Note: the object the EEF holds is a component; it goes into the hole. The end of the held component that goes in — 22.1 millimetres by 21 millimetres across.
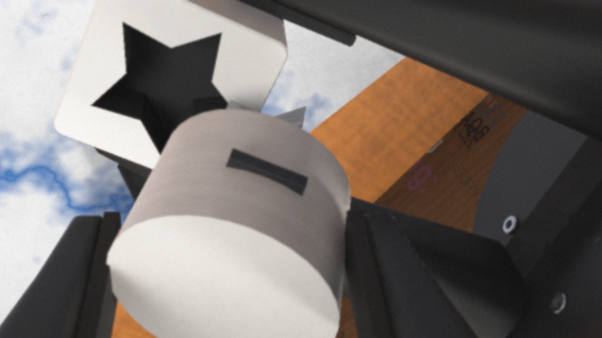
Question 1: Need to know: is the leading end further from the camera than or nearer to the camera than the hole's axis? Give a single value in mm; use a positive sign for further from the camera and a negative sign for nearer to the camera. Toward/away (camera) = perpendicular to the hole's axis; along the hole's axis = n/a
+10
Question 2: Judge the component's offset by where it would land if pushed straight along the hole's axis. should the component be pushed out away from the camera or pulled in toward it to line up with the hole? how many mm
pulled in toward the camera, 10 mm
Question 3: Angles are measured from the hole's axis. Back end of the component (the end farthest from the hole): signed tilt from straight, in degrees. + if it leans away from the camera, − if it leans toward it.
-3°
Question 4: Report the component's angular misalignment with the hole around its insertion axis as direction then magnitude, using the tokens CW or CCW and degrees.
CCW 5
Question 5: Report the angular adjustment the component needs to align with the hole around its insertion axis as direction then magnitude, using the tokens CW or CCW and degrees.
CW 5
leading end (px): (266, 149)
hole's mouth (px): (168, 90)
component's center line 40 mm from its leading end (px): (232, 263)
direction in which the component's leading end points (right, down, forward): [0.13, -0.53, 0.84]
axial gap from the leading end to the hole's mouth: 2 mm
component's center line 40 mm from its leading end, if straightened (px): (276, 276)
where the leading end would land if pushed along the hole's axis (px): (266, 143)
